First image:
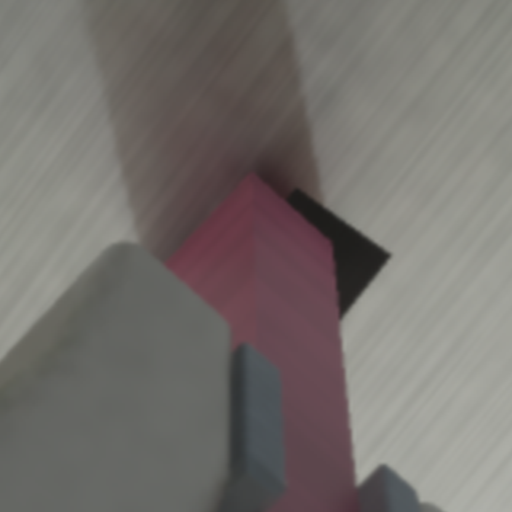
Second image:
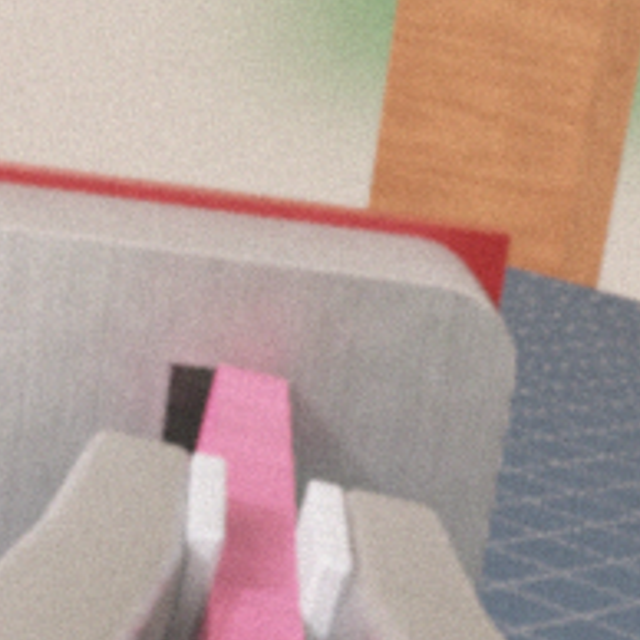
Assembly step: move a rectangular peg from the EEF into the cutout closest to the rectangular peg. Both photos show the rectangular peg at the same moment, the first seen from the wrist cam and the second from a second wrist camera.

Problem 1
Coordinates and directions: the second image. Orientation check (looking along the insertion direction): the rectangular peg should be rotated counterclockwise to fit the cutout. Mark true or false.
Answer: True
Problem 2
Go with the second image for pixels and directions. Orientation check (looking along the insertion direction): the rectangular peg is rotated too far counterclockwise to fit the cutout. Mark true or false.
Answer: False
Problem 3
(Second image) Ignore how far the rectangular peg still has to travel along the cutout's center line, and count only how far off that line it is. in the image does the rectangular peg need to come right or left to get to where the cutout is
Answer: left
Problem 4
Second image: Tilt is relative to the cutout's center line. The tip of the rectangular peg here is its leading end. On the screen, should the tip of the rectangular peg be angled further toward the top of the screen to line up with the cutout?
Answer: No
